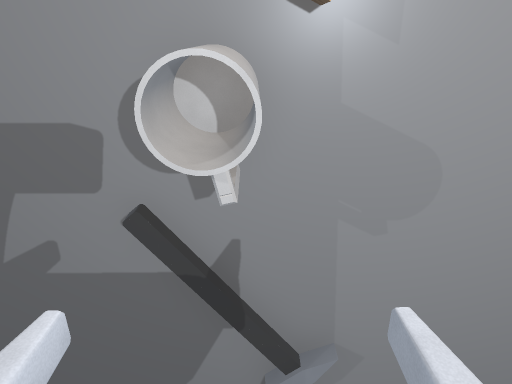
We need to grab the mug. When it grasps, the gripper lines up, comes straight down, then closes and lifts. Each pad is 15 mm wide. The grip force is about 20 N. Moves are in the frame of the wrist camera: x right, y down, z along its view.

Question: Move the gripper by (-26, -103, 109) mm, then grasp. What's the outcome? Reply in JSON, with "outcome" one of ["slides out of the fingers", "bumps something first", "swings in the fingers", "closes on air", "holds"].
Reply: {"outcome": "holds"}
